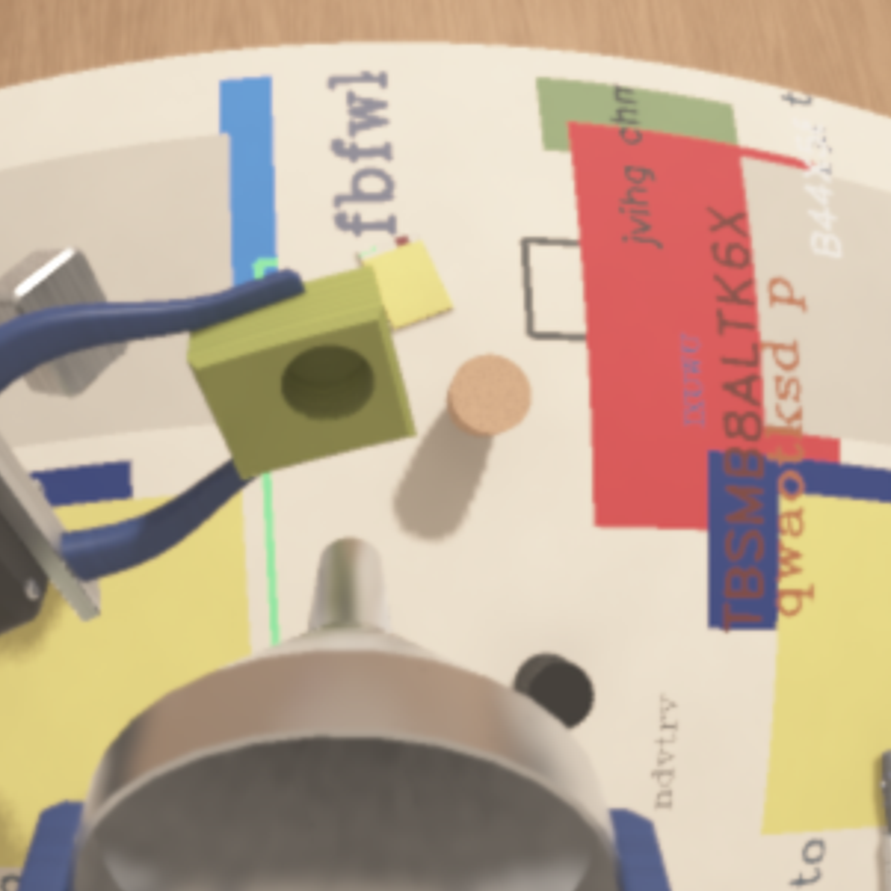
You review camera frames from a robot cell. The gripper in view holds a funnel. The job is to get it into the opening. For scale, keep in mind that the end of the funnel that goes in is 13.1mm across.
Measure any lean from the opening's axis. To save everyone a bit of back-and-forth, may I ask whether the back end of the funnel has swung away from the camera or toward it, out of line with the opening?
Toward
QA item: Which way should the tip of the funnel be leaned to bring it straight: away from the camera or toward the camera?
The tip should be leaned 13° toward the camera.
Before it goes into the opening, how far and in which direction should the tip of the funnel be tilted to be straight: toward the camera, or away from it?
13° toward the camera
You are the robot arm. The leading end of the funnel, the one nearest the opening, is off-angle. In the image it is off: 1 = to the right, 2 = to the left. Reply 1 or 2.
1
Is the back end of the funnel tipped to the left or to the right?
left
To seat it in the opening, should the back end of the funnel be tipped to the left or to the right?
right
